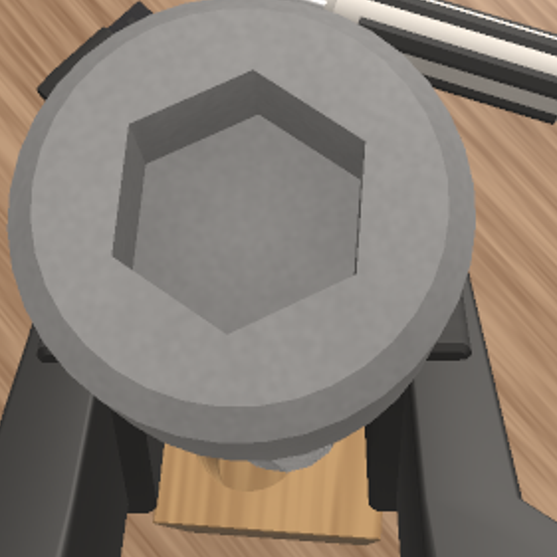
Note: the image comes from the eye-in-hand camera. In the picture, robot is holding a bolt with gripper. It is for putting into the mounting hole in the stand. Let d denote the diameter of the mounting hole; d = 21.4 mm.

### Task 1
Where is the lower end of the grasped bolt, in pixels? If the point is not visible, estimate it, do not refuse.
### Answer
[282, 408]
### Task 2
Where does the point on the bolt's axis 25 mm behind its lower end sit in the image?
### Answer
[277, 384]
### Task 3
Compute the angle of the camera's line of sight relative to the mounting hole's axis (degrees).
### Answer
7
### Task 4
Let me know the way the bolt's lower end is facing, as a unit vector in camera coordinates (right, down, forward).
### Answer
[-0.01, 0.27, 0.96]
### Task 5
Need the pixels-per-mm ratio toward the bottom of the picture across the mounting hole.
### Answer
5.3
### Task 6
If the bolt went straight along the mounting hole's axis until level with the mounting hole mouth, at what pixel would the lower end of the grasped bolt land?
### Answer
[288, 436]
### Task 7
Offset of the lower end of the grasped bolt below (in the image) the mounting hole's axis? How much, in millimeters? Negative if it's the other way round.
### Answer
0.5
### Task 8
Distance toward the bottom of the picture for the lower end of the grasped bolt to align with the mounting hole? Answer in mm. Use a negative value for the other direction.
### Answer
-0.5
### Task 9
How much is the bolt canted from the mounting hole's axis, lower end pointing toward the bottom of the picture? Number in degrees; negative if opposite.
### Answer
0
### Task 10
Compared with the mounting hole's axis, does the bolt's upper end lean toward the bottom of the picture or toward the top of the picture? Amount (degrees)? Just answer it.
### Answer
0°
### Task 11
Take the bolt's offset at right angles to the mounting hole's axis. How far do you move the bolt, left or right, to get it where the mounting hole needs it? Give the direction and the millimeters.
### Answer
7.5 mm left
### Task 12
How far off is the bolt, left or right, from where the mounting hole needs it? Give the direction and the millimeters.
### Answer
7.5 mm right
